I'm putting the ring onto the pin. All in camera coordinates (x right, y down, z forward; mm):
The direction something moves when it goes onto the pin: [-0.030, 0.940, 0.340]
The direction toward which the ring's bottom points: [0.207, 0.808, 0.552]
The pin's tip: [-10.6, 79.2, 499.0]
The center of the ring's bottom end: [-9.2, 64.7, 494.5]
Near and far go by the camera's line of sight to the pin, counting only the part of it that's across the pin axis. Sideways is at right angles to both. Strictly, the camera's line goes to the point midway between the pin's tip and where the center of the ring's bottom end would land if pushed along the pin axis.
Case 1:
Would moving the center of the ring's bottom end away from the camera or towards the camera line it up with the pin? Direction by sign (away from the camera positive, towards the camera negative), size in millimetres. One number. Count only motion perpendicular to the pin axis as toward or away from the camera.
-1
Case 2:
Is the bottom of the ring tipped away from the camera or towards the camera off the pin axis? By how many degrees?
away, 15°
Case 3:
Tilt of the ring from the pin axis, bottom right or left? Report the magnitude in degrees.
right, 14°
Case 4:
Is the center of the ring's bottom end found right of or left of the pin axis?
right
